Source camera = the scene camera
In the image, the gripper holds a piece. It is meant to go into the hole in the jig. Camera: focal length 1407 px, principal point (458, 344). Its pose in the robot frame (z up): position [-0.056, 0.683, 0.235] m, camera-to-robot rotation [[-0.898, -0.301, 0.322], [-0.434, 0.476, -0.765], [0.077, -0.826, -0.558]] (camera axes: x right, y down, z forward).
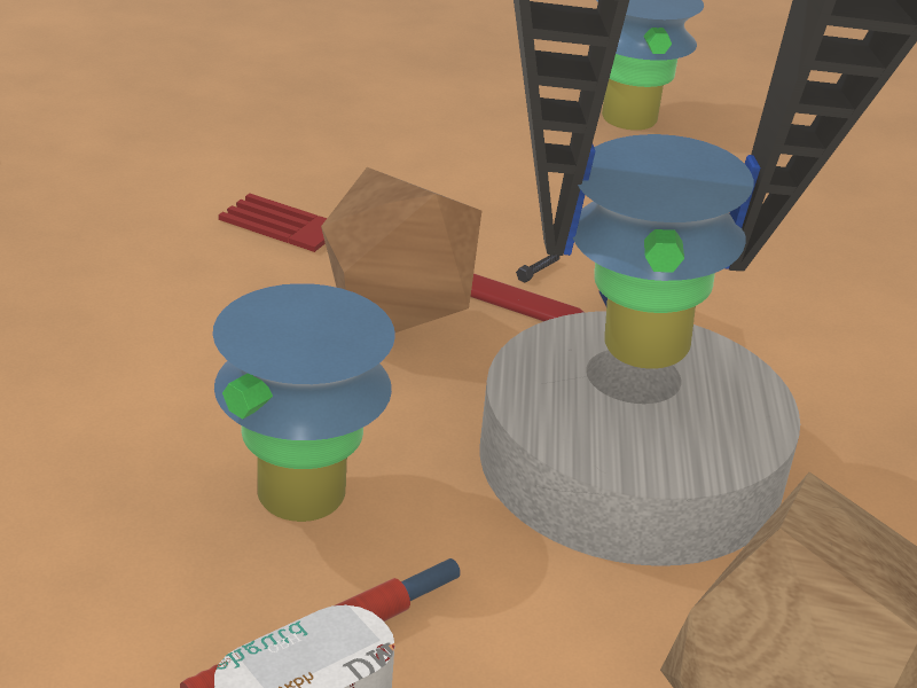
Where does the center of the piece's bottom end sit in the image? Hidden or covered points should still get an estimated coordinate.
(647, 344)

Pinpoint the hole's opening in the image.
(633, 375)

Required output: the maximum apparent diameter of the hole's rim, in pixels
96 px

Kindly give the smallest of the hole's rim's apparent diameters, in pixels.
54 px

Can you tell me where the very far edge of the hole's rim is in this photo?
(638, 349)

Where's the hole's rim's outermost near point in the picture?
(628, 402)

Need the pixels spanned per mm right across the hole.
3.8

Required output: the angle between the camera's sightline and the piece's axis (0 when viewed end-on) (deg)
54 degrees

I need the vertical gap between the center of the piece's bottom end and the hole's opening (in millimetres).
12.4 mm

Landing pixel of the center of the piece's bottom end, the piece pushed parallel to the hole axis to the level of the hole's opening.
(640, 382)

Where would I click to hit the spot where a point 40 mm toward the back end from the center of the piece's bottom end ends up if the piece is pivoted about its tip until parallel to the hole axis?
(672, 209)

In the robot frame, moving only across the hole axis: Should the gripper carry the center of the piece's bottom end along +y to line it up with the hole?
No

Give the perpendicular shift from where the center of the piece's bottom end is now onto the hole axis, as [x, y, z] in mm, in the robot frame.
[2.7, -2.3, 0.0]

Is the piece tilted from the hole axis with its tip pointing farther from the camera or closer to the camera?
Farther

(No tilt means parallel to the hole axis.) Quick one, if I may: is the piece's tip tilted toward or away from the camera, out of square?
Away

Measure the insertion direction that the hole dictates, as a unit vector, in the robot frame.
[0.00, 0.00, -1.00]

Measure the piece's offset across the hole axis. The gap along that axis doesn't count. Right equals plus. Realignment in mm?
-2.0 mm

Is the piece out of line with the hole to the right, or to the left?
right

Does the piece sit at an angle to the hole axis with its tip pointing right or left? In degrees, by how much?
Right, 4 degrees

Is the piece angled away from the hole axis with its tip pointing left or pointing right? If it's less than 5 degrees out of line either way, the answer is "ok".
ok

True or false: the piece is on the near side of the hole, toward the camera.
True

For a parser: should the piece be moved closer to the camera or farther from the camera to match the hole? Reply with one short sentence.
It should be moved farther from the camera.
